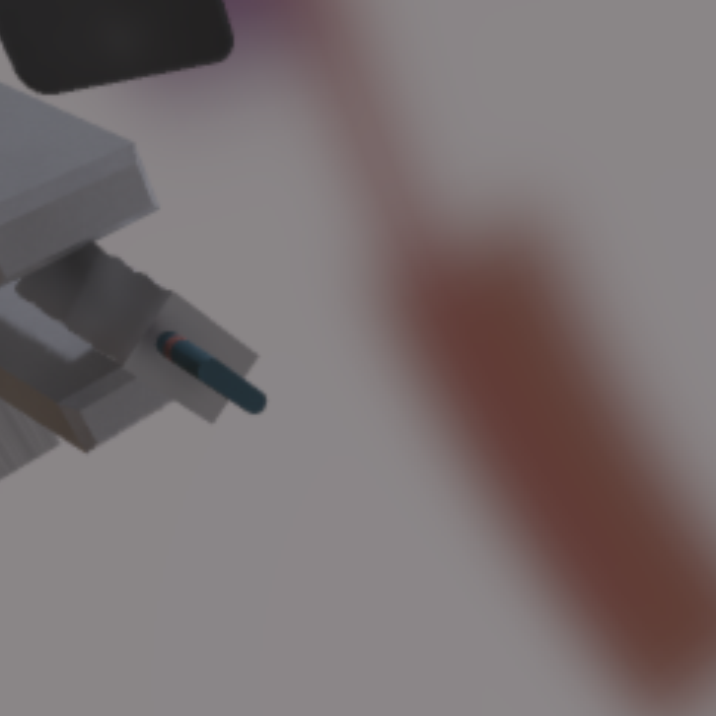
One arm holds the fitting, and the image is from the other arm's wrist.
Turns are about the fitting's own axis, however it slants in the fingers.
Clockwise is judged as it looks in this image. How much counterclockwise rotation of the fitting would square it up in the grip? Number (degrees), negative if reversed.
-30
